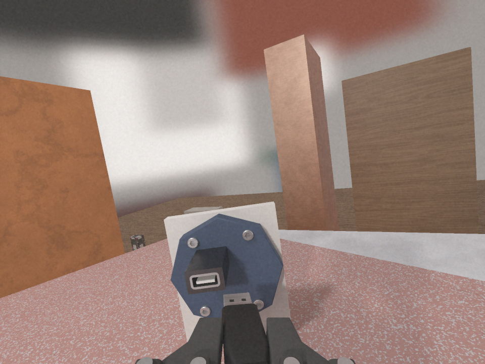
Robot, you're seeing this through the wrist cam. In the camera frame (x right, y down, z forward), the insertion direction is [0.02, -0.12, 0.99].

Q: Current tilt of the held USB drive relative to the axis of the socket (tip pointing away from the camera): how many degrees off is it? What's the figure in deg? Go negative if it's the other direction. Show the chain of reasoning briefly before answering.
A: Tip at (236, 297)
30 mm back along its center line: (245, 348)
If it were straight, that would be at (232, 350)
The difference has a component of 3.9 px nearer to the camera
At about 2.7 px/mm, that's 3.9 / 2.7 = 1.4 mm
Its back end leans asin(1.4 / 30) = 3° that way, so its tip points further from the camera
Answer: 3
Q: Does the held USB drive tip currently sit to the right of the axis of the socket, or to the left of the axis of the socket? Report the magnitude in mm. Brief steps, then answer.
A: Tip at (236, 297), socket at (204, 280)
Gap along the axis ≈ 10.9 mm
Pushed straight in, it lands at (237, 284)
Its miss has a component of 32.6 px to the right
Scale that way ≈ 1.97 px/mm
Offset = 32.6 / 1.97 = 16.5 mm
Answer: 16.5 mm right
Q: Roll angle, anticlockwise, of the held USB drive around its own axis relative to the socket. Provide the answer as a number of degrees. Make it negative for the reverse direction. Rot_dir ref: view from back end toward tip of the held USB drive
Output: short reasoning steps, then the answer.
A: Across its tip, its midline runs from (223, 298) to (249, 296)
Matched to the socket, that would run from (223, 300) to (249, 294)
So it's rolled about 8° clockwise
Answer: -8
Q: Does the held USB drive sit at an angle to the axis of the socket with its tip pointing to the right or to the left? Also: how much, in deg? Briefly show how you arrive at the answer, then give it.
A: Tip at (236, 297)
30 mm back along its center line: (245, 348)
If it were straight, that would be at (232, 350)
The difference has a component of 12.7 px to the right
At about 2.95 px/mm, that's 12.7 / 2.95 = 4.3 mm
Its back end leans asin(4.3 / 30) = 8° that way, so its tip points to the left
Answer: 8 degrees left
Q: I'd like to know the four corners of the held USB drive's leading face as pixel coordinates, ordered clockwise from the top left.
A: (223, 294), (249, 292), (249, 301), (223, 303)
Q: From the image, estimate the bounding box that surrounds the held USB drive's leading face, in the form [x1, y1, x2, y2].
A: [223, 292, 249, 303]
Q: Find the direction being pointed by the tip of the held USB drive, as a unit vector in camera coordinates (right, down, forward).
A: [-0.13, -0.10, 0.99]
